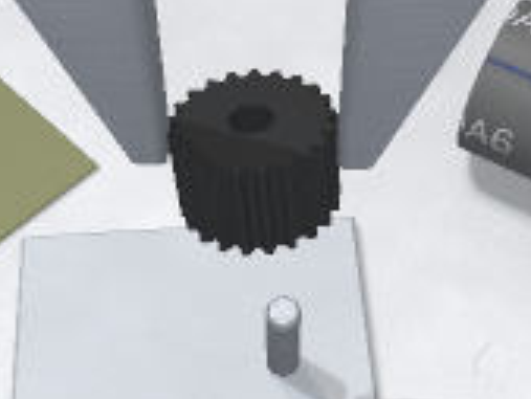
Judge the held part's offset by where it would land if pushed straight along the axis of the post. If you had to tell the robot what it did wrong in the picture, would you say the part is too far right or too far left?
I'd say it's too far left.
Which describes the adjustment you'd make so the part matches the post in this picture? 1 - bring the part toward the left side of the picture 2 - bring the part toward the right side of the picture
2
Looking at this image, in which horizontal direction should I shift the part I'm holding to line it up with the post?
To the right.
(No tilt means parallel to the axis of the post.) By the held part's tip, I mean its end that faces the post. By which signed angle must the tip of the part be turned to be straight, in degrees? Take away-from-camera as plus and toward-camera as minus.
+15°
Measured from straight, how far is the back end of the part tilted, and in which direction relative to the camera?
15°, away from the camera
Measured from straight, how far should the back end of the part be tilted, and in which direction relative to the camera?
15°, toward the camera
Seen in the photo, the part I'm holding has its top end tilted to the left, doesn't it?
Yes
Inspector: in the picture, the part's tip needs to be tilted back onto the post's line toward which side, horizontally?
Left
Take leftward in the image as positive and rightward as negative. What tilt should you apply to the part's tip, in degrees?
4°
